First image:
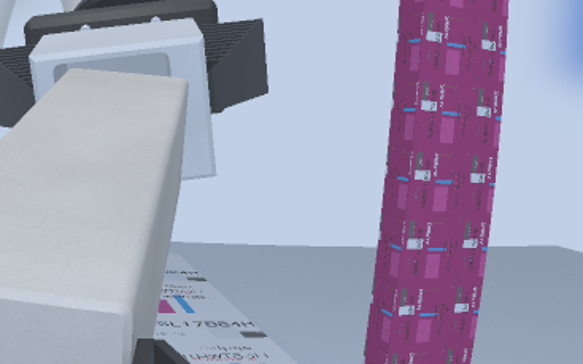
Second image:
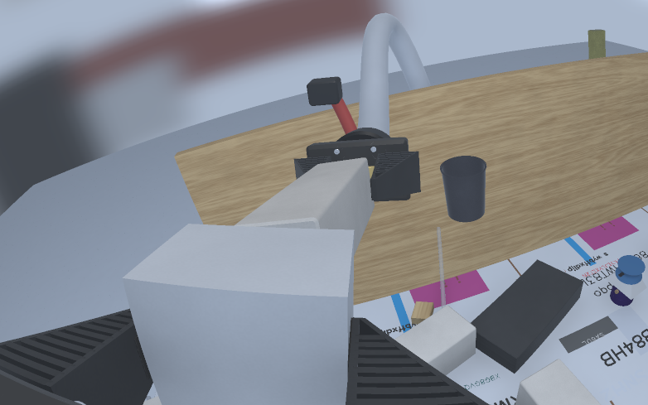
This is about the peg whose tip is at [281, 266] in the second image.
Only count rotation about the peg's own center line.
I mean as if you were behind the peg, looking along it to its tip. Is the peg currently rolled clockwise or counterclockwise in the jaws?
clockwise
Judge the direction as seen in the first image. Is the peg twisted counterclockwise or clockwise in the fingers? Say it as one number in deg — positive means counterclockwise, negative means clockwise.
-4
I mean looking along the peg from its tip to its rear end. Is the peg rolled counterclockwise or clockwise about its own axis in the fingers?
counterclockwise
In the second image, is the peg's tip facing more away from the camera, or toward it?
toward
